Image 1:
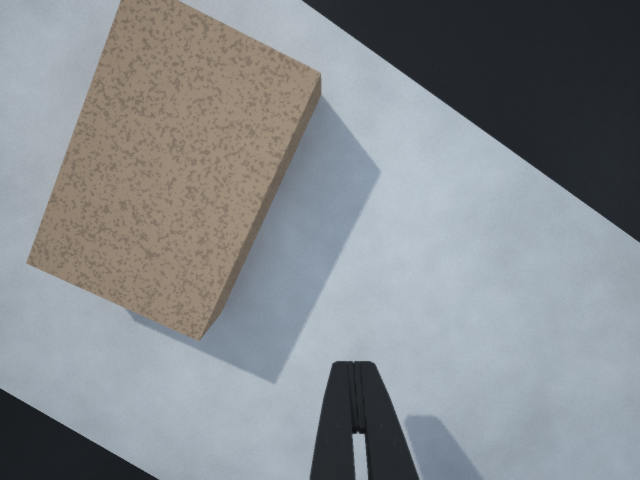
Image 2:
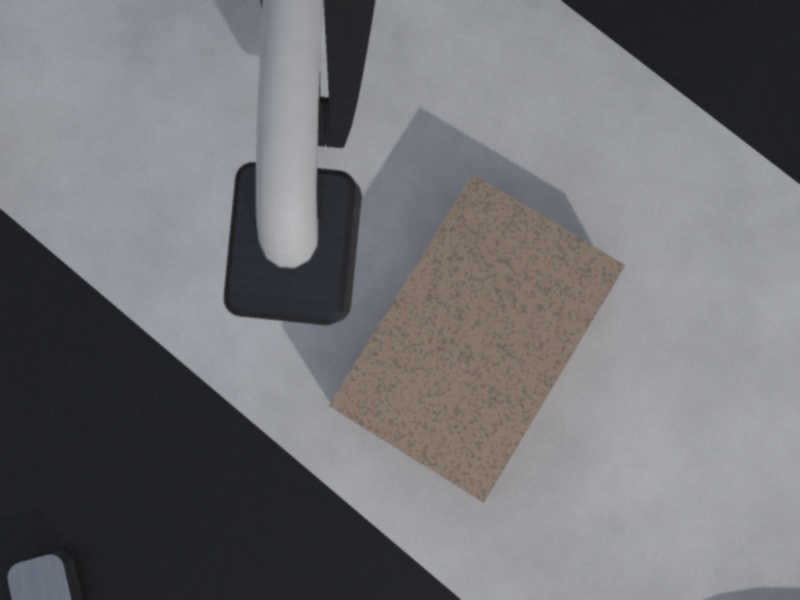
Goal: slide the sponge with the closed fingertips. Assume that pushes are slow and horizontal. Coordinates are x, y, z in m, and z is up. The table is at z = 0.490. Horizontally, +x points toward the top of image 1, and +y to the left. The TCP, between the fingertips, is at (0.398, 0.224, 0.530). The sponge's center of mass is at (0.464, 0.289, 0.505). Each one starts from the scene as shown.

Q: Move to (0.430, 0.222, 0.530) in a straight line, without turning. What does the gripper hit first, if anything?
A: Nothing

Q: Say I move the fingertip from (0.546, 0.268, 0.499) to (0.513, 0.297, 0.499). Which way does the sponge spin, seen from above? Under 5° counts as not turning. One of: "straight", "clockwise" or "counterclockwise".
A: counterclockwise

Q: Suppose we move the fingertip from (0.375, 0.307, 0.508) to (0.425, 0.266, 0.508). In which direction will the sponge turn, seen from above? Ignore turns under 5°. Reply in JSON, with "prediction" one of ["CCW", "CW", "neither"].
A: {"prediction": "CCW"}

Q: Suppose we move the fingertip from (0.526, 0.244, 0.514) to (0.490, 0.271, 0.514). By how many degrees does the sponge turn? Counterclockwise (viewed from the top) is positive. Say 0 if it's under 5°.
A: 0

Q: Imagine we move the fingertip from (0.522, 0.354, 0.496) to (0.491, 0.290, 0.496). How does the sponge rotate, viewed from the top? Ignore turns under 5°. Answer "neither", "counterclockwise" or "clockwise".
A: clockwise

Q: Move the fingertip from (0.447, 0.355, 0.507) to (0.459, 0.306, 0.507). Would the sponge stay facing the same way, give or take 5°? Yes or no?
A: No

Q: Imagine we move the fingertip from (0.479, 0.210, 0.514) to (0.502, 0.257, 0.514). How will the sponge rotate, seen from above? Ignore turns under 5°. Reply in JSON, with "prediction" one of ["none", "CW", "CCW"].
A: {"prediction": "CCW"}

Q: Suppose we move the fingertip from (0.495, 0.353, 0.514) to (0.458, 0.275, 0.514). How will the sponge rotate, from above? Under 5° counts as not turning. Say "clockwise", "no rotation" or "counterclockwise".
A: no rotation

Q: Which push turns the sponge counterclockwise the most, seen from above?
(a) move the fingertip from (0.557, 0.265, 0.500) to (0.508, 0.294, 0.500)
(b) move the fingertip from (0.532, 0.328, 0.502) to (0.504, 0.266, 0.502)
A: (a)
